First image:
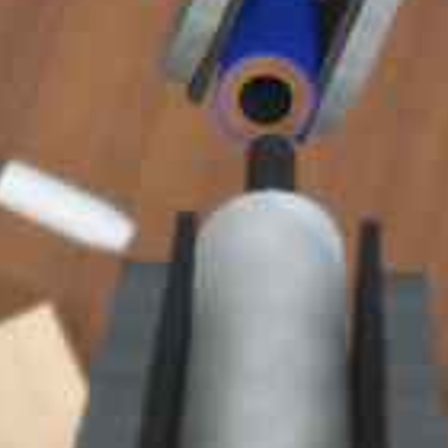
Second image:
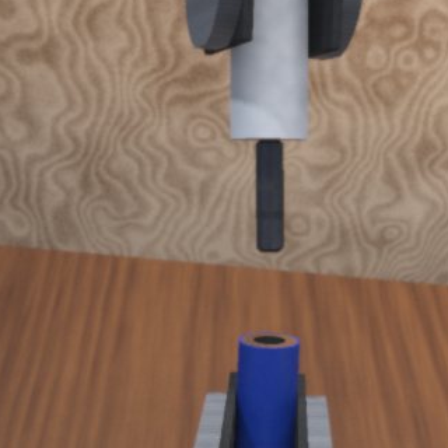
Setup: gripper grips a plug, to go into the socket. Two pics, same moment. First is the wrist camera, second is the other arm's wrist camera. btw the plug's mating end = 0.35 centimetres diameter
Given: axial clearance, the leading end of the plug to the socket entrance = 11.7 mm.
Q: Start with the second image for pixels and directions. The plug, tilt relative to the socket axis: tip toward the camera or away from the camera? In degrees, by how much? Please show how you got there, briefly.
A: Tip at (270, 251)
30 mm back along its center line: (269, 8)
If it were straight, that would be at (282, 6)
The difference has a component of 2.0 px away from the camera
At about 1.01 px/mm, that's 2.0 / 1.01 = 2.0 mm
Its back end leans asin(2.0 / 30) = 4° that way, so its tip points toward the camera
Answer: Toward, 4°

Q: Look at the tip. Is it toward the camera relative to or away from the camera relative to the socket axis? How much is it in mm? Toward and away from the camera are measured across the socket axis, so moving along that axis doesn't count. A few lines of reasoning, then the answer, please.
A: The second image: tip at (270, 251), socket at (269, 340)
The first image: tip at (271, 152), socket at (265, 99)
Let g be the gap along the axis, d the offset away from the second image's camera, and s the offset to the right in the second image
s ≈ -0.5 mm
In the second image it looks 11.0 mm out along the axis: 0.97 g + 0.26 d = 11.0
In the first image it looks 3.7 mm out along the axis: 0.38 g + 0.88 d - 0.27 s = 3.7
Solving: g = 11.6 mm, d = -1.0 mm
Answer: Toward, 1.0 mm

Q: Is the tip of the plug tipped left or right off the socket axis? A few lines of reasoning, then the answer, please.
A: Tip at (270, 251)
30 mm back along its center line: (269, 8)
If it were straight, that would be at (282, 6)
The difference has a component of 13.5 px left
At about 8.27 px/mm, that's 13.5 / 8.27 = 1.6 mm
Its back end leans asin(1.6 / 30) = 3° that way, so its tip points right
Answer: Right
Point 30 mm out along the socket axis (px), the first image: (247, 281)
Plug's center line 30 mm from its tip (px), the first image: (266, 401)
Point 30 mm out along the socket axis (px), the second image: (281, 104)
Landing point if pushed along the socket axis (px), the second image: (265, 342)
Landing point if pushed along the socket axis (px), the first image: (276, 90)

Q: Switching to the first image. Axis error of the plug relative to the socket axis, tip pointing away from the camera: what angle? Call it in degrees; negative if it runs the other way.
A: -5

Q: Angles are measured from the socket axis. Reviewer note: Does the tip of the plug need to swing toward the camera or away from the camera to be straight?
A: The tip needs to swing 5° away from the camera.
